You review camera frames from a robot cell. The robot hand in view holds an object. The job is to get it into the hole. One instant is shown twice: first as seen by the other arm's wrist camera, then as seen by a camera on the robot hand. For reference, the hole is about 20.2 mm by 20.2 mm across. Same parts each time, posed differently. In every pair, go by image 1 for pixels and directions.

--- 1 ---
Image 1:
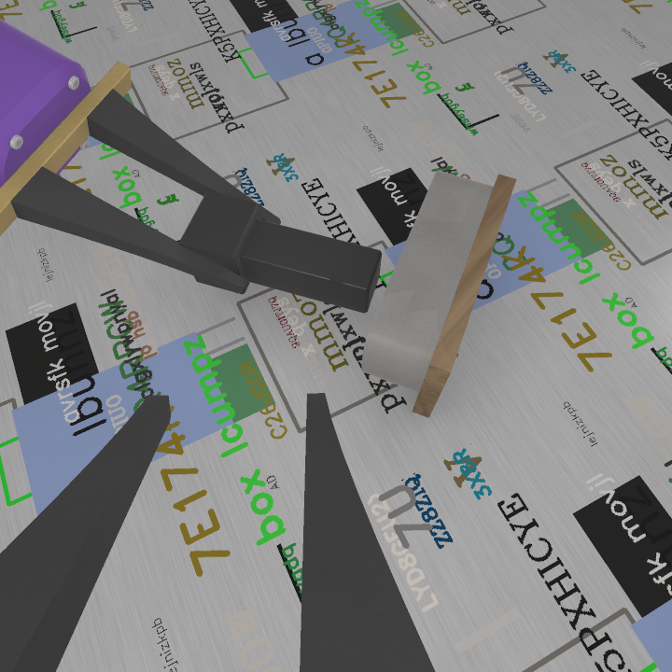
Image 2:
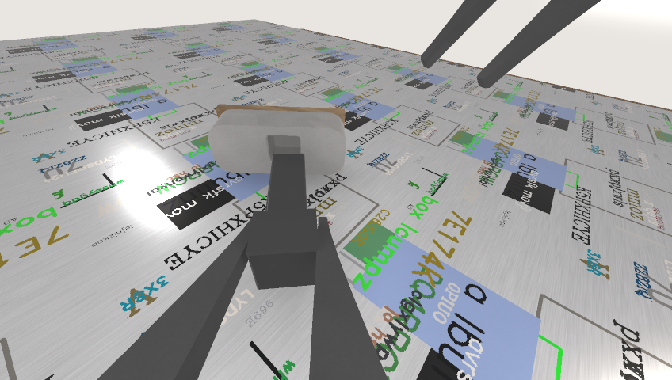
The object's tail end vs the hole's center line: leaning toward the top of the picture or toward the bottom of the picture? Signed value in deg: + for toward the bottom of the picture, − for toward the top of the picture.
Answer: 4
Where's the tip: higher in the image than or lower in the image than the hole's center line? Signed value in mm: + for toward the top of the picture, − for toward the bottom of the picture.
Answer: -7
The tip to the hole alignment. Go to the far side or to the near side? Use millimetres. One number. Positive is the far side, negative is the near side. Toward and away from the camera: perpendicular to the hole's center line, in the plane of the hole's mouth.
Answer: -3
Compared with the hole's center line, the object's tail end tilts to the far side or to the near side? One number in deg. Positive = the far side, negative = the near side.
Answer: -3
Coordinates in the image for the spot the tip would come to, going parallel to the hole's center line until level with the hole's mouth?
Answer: x=394, y=289

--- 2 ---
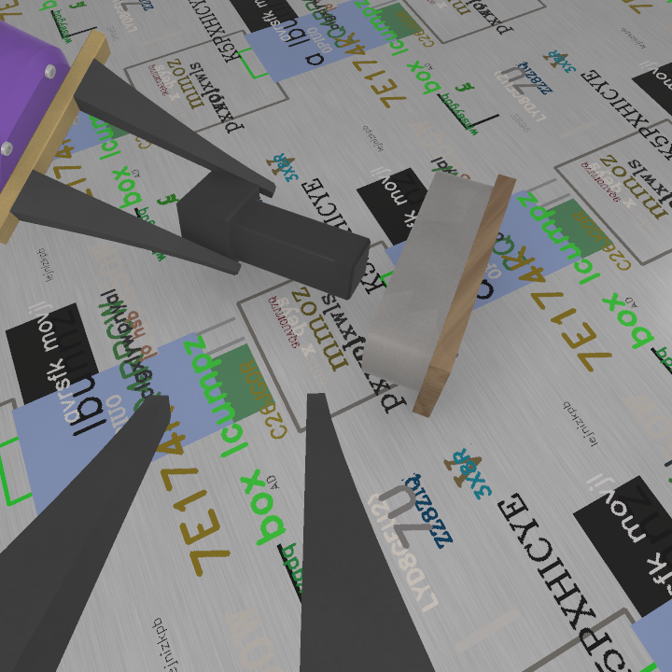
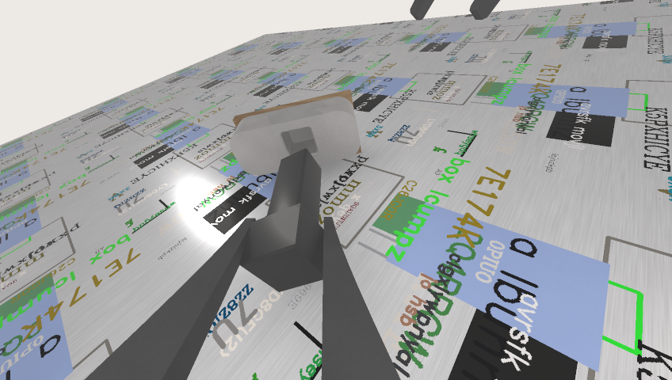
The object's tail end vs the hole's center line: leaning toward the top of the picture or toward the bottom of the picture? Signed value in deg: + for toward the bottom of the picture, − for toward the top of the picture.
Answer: -1
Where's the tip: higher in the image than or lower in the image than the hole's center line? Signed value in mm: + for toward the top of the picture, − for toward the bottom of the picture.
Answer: -4
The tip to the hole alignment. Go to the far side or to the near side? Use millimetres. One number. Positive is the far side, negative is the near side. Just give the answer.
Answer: -5
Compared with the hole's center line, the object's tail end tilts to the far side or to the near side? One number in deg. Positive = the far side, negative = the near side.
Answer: 1
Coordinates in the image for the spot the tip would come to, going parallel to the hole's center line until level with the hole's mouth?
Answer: x=397, y=282

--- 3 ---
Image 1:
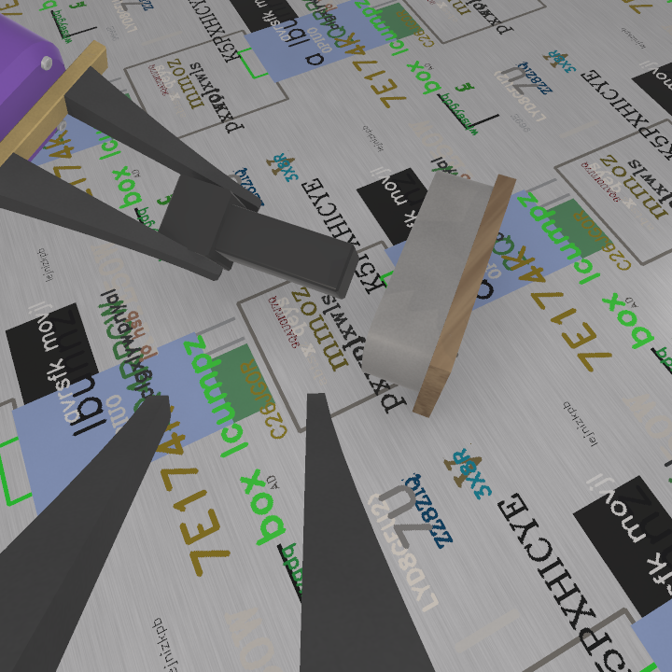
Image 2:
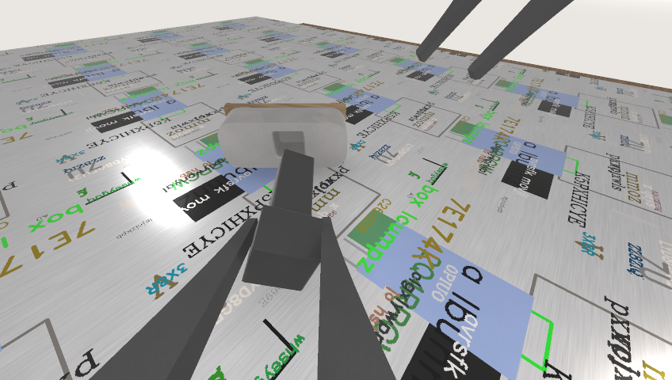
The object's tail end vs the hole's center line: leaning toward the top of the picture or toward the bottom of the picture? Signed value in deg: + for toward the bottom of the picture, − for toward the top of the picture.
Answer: 0
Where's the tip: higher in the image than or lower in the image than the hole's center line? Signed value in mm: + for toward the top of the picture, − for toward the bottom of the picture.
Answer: -6
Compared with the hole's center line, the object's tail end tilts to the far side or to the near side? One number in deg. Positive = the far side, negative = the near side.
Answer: 0
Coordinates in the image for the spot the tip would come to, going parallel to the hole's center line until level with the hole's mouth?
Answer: x=393, y=288

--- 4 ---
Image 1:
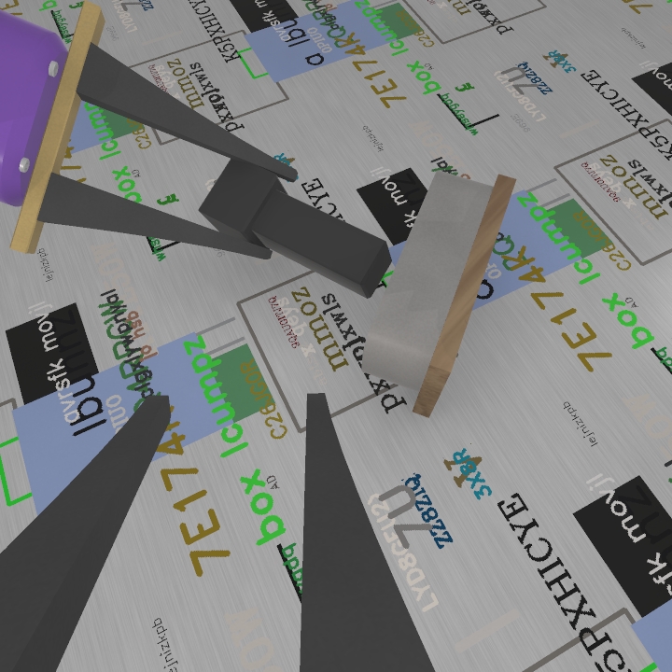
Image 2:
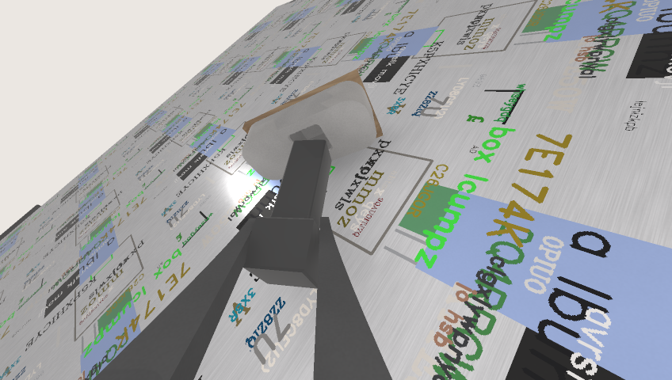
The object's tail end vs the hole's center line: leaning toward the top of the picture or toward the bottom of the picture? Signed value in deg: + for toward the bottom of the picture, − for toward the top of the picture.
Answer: -7
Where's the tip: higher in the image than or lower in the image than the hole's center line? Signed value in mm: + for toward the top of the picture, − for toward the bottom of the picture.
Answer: -2
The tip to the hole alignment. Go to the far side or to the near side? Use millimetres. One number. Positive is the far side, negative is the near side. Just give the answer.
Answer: 0
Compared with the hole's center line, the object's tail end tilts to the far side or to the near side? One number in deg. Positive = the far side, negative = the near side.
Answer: 9
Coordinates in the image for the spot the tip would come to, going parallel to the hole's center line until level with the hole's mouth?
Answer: x=397, y=278

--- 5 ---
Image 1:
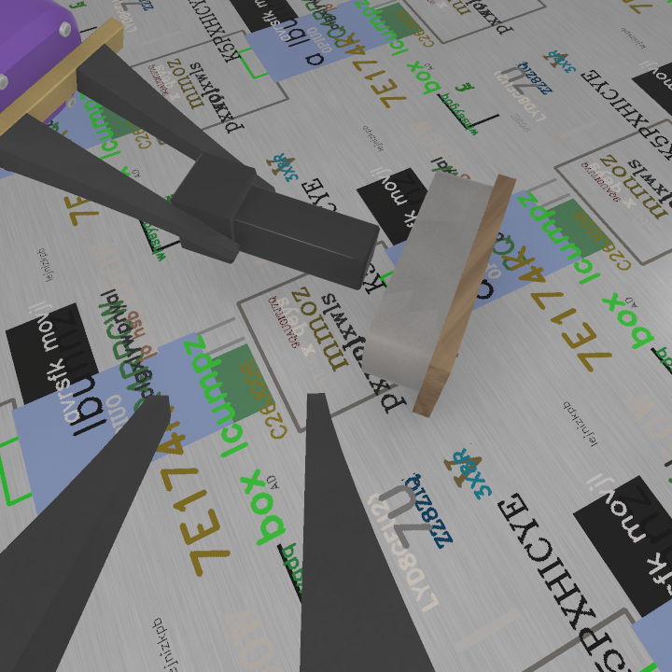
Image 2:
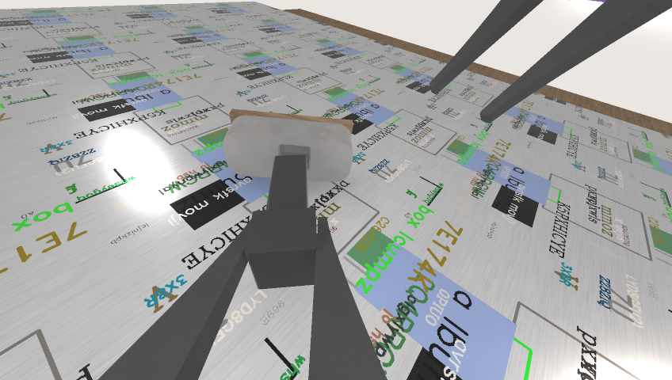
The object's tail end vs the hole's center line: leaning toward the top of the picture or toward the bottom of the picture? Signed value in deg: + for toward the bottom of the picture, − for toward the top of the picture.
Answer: 0
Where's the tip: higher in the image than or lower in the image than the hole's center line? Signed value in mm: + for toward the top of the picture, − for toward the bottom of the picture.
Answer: 2
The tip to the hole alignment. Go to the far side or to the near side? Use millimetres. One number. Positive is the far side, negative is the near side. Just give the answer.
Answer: 1
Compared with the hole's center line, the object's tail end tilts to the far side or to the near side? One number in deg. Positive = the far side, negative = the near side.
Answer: -6
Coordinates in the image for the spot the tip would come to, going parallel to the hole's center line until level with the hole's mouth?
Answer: x=400, y=269

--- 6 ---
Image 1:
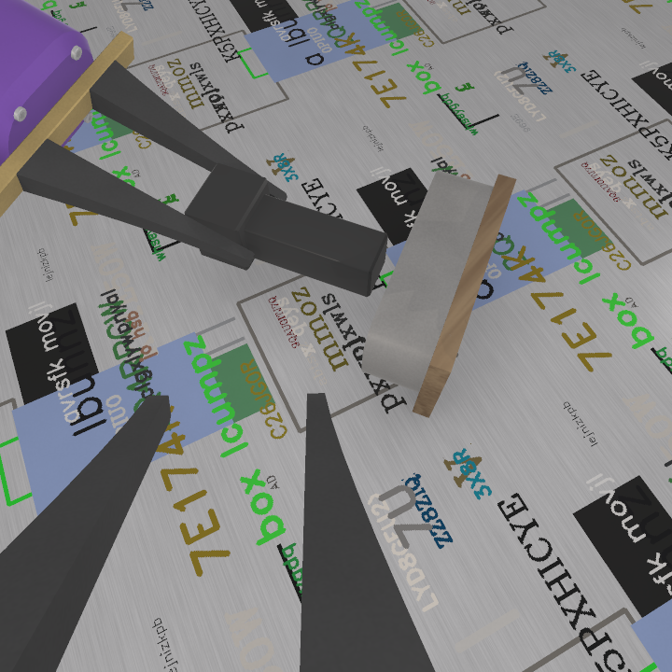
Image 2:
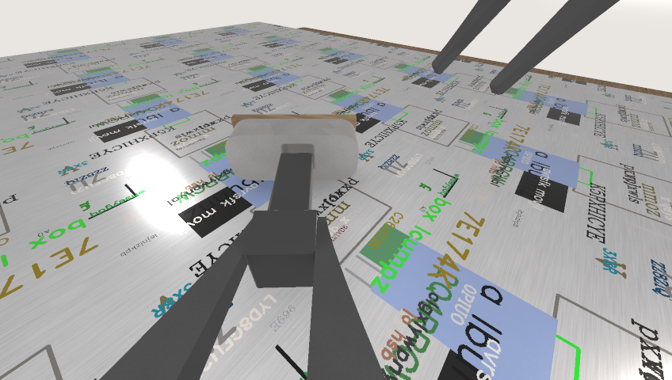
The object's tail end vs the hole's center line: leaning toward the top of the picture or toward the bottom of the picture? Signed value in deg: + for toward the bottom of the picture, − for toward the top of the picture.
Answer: 0
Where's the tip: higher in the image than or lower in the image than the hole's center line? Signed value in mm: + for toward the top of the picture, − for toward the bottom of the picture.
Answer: 0
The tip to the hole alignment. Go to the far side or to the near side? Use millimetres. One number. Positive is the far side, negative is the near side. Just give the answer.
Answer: 0
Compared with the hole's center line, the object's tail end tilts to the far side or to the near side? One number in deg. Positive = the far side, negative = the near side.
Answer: 0
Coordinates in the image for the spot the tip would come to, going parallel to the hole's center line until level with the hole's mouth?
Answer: x=398, y=273
